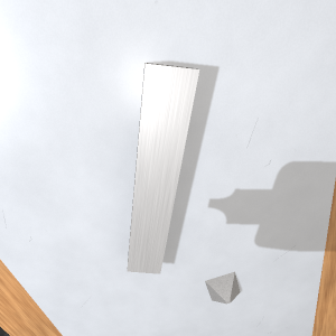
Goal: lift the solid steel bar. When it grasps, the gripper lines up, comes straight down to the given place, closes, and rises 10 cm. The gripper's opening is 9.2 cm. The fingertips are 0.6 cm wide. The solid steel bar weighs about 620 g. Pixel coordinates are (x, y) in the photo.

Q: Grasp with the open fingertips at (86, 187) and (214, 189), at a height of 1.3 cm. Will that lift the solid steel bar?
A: Yes.
